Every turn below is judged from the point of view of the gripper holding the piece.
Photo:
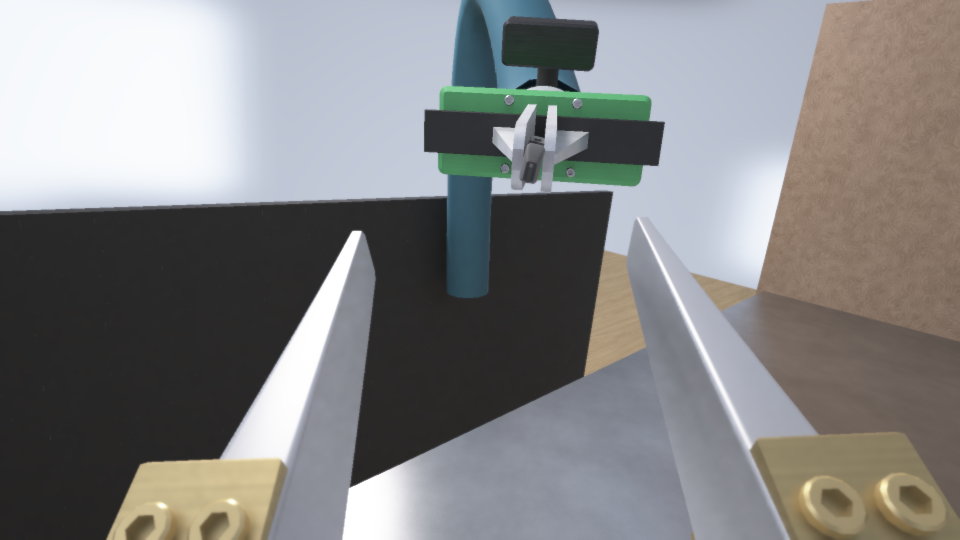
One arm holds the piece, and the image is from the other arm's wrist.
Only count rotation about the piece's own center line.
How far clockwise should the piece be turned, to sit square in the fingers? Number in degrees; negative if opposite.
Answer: 10

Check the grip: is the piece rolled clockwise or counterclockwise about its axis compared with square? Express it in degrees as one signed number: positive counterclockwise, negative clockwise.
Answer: 10

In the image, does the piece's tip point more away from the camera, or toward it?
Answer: Toward
